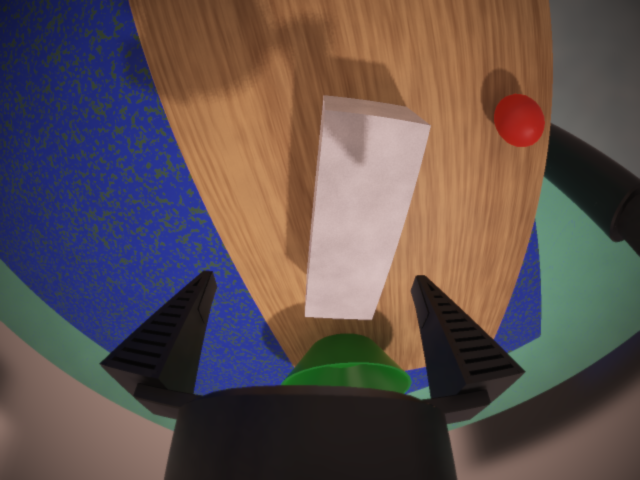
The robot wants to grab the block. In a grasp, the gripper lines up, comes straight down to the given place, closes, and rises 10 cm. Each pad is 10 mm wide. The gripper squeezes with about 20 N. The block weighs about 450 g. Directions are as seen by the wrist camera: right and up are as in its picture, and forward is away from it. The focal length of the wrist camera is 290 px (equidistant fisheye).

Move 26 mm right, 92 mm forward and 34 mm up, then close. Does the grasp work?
Yes.

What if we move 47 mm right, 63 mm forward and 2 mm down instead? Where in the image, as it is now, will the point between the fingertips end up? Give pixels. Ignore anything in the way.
[386, 270]

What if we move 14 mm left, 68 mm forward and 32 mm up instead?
[295, 220]

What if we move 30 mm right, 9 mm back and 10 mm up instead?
[385, 262]

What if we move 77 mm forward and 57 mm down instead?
[316, 343]
